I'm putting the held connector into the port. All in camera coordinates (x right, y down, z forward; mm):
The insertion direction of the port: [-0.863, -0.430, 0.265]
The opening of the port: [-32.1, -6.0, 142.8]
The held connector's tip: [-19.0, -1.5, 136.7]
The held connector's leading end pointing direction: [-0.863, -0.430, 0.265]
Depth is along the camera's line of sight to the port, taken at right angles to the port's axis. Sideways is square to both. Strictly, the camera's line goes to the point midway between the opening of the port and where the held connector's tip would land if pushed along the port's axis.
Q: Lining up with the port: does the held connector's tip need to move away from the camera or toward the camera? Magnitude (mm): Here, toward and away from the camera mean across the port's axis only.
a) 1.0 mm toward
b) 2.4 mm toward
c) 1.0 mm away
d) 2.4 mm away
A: d
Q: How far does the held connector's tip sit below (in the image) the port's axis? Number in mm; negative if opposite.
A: -1.7
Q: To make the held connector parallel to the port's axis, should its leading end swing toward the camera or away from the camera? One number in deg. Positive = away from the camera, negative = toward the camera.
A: 0
